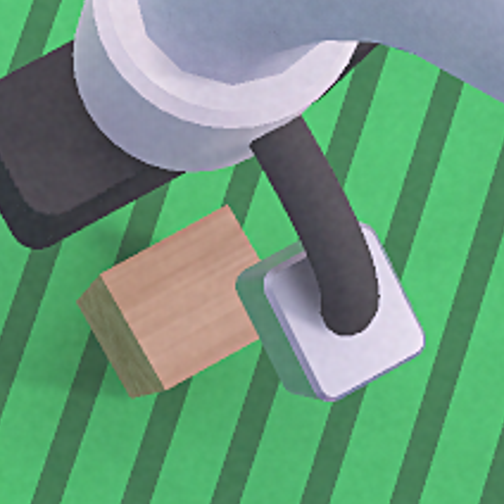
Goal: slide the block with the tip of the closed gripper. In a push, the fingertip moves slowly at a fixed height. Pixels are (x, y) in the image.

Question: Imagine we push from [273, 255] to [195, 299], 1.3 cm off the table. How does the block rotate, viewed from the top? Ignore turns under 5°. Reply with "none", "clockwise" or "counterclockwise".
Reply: none

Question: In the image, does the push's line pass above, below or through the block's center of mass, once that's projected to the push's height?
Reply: Through it

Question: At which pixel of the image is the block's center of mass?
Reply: [175, 309]

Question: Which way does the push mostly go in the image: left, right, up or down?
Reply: left
